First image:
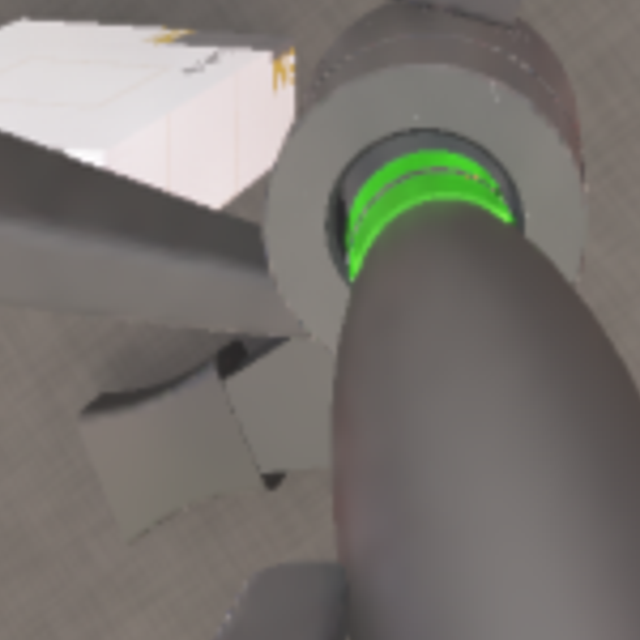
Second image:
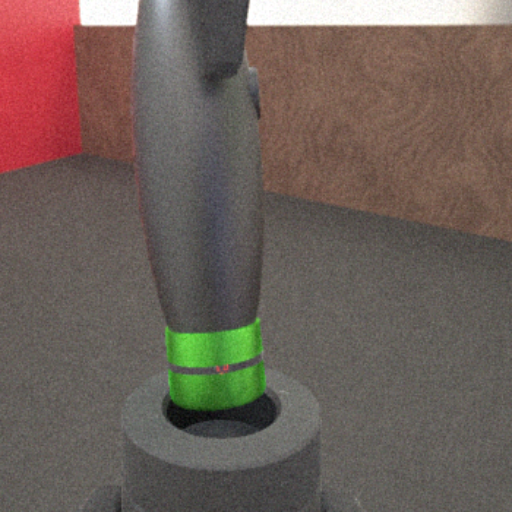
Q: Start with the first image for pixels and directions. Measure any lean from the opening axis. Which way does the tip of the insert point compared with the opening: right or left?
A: Left
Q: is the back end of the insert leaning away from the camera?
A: no
